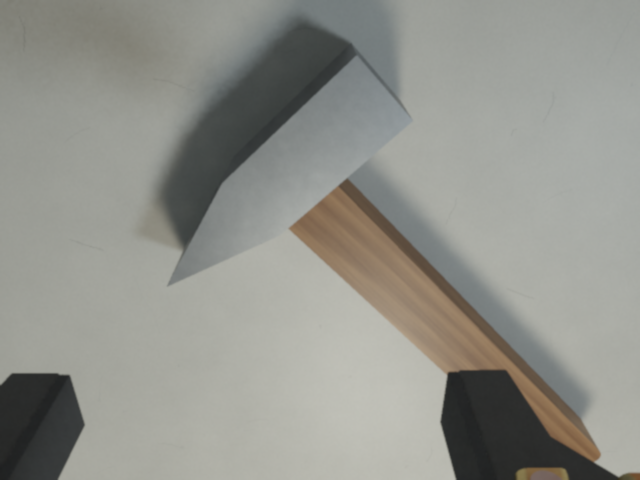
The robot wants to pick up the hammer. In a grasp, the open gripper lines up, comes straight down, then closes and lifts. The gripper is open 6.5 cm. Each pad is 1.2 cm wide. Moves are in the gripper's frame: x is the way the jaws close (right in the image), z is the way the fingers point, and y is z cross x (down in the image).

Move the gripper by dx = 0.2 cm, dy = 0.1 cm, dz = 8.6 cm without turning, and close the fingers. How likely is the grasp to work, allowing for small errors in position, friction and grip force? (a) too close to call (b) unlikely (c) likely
c

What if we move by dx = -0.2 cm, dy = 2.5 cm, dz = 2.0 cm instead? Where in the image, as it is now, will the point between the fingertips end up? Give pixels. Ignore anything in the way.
[267, 414]

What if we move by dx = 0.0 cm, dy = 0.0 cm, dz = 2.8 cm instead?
[272, 305]
